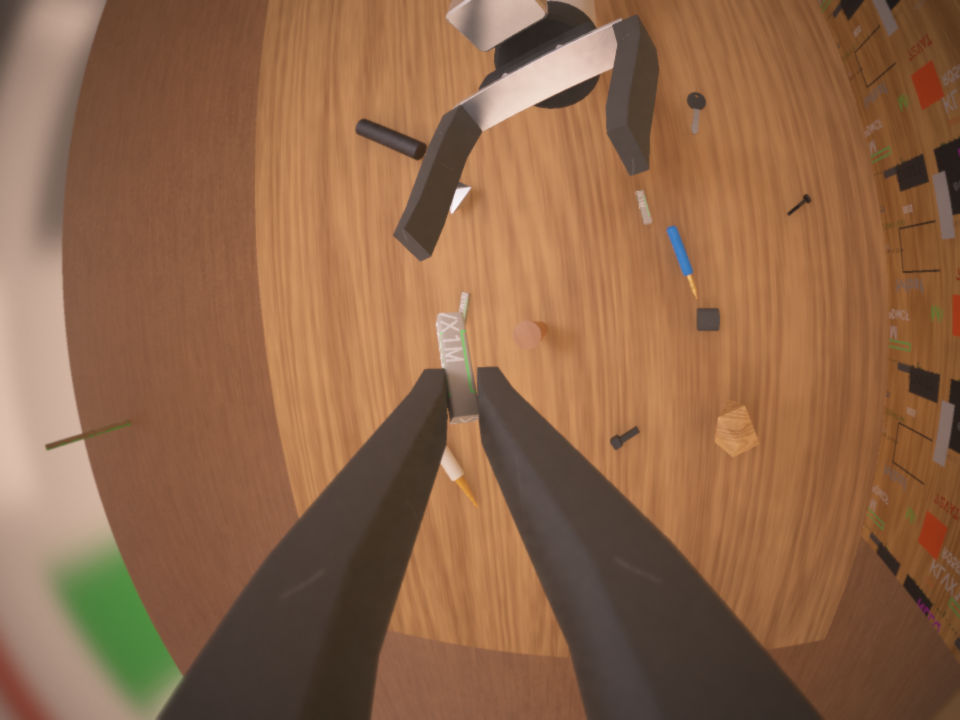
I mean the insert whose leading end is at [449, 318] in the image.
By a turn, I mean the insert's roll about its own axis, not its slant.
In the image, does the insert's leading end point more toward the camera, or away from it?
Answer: Away
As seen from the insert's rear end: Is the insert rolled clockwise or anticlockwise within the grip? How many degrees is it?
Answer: Clockwise, 9°
